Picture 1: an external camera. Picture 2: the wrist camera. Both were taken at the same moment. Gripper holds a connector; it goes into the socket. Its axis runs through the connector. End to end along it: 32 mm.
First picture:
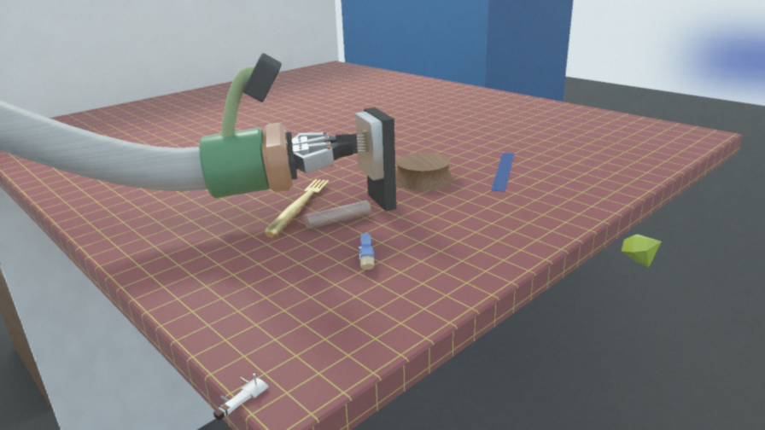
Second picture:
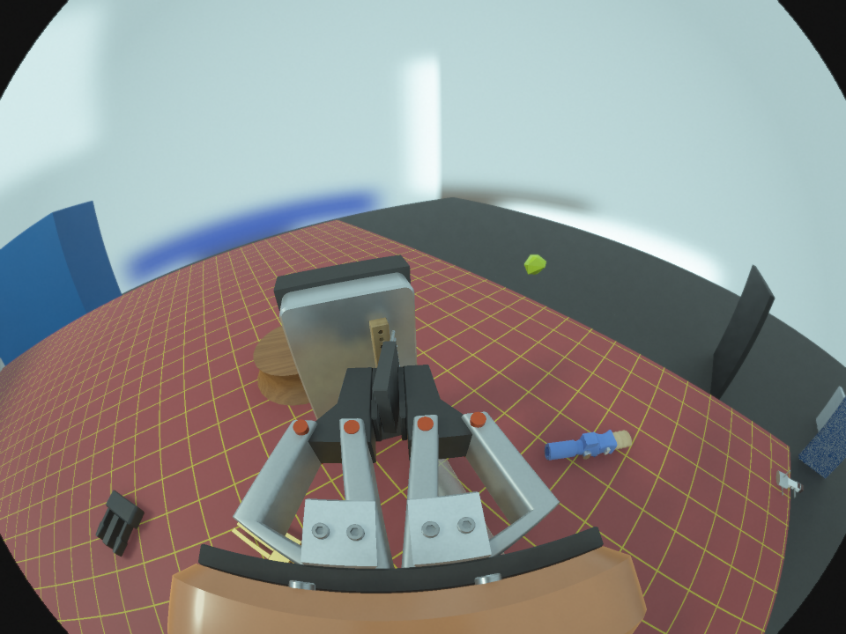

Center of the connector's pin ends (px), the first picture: (364, 143)
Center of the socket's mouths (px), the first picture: (363, 141)
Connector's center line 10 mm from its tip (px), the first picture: (356, 143)
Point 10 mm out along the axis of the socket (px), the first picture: (355, 142)
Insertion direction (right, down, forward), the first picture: [0.92, -0.20, 0.35]
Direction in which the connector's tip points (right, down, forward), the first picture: [1.00, -0.05, 0.02]
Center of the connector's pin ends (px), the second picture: (396, 349)
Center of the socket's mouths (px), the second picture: (383, 350)
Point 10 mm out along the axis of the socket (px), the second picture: (389, 366)
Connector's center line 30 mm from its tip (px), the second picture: (386, 407)
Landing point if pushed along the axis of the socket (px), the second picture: (395, 348)
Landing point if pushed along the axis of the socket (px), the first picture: (365, 143)
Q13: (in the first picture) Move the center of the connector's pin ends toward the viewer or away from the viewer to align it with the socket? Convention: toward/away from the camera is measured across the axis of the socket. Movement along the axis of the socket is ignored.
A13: Away
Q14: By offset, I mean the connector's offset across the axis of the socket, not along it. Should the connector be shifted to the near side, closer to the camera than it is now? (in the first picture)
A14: No
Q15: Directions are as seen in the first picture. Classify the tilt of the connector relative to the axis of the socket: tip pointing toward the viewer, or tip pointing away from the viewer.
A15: Toward
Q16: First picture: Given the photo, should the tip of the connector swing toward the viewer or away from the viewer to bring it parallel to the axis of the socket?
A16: Away
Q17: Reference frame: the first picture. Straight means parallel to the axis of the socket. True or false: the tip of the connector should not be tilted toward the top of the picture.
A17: False
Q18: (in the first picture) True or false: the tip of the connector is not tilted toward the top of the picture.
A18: True
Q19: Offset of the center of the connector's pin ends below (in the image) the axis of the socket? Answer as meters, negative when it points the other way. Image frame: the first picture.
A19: 0.0021
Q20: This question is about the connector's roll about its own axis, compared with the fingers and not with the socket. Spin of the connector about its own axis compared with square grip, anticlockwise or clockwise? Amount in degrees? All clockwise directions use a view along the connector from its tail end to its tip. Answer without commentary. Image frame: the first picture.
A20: Anticlockwise, 4.1°
